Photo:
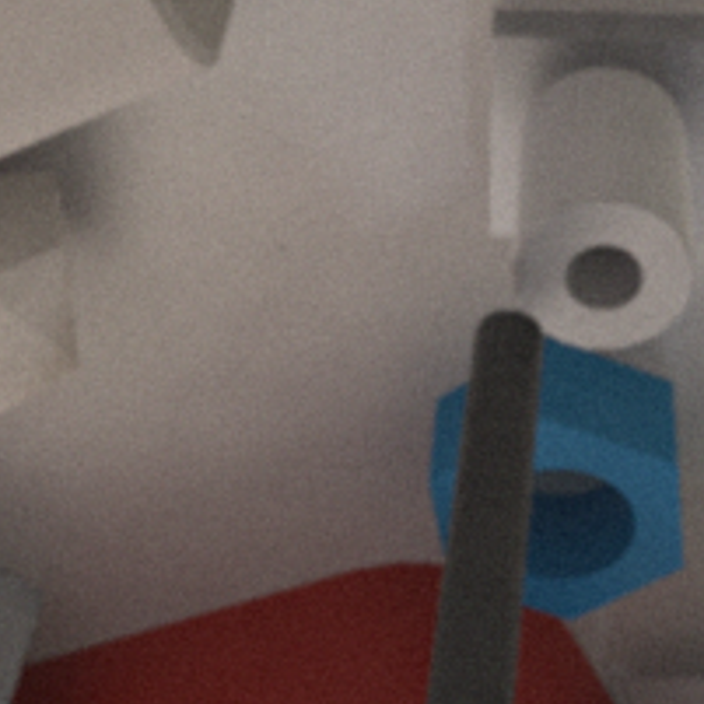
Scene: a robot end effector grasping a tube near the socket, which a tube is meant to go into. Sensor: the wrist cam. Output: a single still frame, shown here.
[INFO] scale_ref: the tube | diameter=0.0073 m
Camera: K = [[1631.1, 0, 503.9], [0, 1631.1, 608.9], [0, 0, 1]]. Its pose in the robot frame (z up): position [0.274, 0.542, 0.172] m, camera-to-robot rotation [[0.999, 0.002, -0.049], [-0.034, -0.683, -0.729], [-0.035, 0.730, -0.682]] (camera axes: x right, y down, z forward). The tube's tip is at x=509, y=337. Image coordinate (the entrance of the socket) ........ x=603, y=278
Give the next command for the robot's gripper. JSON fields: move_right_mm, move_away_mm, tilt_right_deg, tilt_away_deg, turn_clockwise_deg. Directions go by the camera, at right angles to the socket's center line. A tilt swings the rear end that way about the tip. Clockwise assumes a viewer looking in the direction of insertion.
{"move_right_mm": 9.6, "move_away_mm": -4.8, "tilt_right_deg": 2, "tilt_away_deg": -1, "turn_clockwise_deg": 0}
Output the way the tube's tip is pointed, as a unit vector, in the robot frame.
[0.03, 0.01, -1.00]
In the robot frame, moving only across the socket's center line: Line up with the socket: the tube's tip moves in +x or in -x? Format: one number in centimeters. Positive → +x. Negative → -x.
0.98
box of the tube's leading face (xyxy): [474, 309, 544, 365]
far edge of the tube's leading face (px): x=509, y=365
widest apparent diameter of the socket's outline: 79 px
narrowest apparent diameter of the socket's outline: 65 px
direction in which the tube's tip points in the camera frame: [0.07, -0.74, 0.67]
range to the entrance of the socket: 17.2 cm
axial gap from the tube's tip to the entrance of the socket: 0.39 cm
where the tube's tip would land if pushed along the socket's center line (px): x=510, y=314
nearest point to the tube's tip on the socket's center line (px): x=604, y=301
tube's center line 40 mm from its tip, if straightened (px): x=494, y=621
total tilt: 2°
